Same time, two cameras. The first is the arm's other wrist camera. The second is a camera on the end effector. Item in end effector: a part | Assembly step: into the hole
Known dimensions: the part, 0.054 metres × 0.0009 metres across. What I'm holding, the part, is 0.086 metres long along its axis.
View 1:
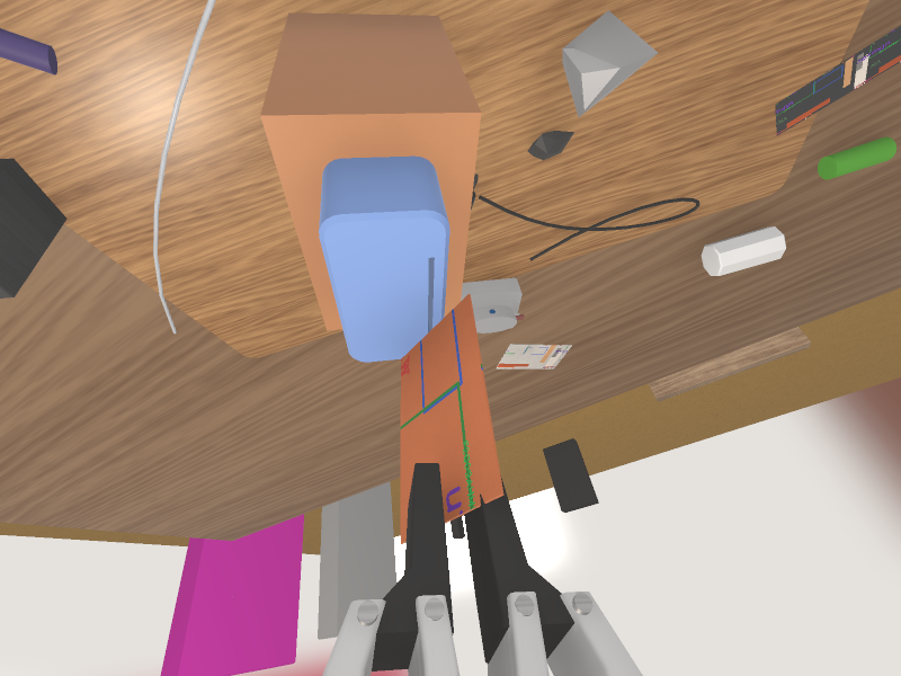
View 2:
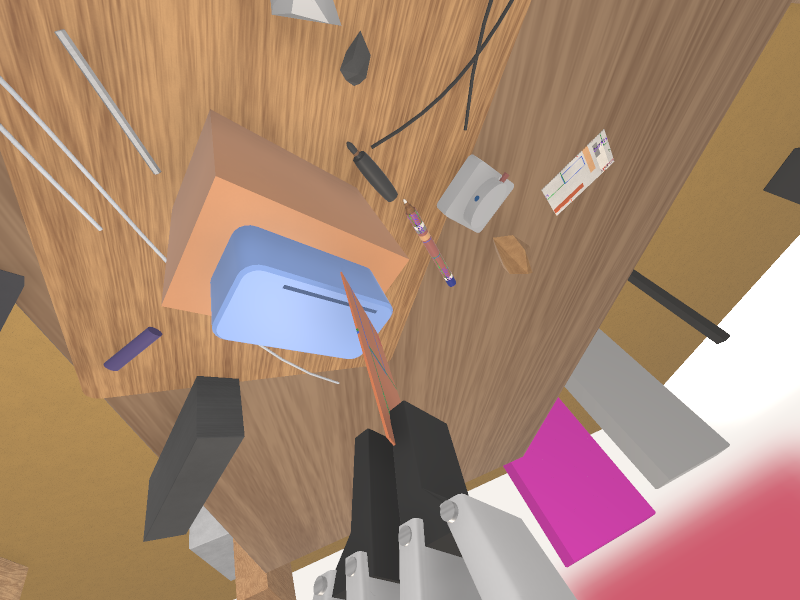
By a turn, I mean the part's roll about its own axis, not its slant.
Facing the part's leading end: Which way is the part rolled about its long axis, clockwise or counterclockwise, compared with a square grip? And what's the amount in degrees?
counterclockwise, 28°
